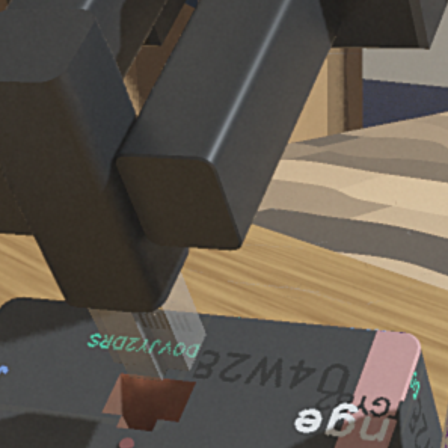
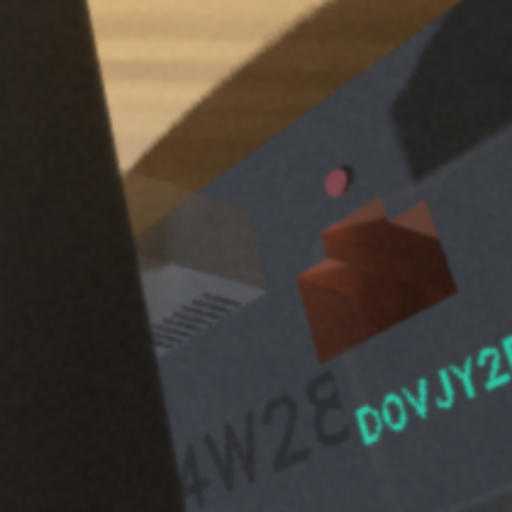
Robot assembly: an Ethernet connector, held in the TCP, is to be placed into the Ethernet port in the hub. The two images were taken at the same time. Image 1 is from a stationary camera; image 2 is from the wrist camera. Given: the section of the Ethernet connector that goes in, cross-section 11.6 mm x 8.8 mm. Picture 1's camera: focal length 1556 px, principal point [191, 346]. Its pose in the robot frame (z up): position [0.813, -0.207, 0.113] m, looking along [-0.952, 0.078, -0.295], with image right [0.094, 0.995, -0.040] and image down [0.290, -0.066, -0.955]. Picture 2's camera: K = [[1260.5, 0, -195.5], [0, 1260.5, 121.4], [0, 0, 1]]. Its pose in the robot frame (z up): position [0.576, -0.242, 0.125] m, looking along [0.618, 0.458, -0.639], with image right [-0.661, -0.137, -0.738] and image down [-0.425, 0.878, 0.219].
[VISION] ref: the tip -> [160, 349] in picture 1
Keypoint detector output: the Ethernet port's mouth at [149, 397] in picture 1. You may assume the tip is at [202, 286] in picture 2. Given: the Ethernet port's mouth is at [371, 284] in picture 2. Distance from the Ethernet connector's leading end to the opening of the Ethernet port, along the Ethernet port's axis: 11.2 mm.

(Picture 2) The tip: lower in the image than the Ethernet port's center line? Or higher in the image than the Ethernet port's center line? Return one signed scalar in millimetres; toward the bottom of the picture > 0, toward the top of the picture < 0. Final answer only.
3.5

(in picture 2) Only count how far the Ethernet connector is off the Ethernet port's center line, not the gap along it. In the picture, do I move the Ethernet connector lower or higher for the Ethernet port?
Move it higher in the picture.

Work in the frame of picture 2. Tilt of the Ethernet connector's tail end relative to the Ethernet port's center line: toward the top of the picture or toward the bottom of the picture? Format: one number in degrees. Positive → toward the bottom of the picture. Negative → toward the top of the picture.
0

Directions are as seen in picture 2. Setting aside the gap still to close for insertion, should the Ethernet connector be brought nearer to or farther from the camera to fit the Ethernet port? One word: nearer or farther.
nearer

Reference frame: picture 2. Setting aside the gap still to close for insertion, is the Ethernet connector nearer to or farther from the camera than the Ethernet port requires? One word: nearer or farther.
farther

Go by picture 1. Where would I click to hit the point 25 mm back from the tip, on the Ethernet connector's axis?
[104, 222]

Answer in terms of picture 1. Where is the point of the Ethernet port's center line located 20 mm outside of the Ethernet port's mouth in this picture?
[106, 305]

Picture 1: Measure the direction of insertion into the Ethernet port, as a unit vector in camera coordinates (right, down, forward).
[0.27, 0.64, 0.71]

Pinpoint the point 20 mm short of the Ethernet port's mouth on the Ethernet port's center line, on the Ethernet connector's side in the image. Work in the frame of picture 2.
[153, 219]

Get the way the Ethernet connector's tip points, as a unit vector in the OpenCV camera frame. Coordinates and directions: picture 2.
[0.89, 0.26, 0.38]

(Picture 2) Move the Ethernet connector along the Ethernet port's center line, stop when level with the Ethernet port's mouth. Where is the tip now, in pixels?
[316, 318]

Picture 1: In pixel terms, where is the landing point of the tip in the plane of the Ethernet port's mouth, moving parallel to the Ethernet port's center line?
[182, 399]
